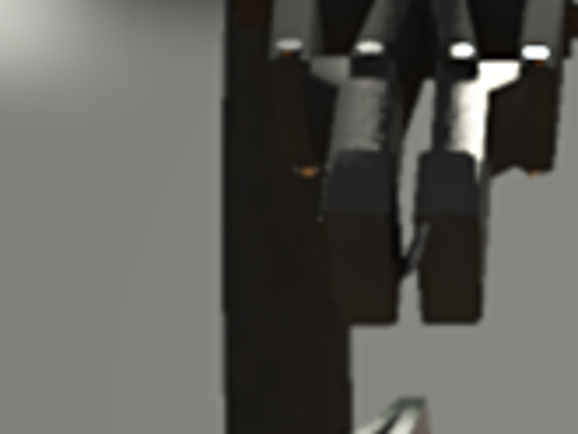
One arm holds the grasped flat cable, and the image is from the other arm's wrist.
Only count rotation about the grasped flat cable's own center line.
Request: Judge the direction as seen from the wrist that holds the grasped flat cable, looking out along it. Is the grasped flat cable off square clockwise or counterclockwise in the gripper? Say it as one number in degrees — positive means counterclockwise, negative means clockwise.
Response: 18
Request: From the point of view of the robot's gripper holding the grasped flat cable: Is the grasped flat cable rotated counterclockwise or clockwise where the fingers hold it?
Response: Counterclockwise
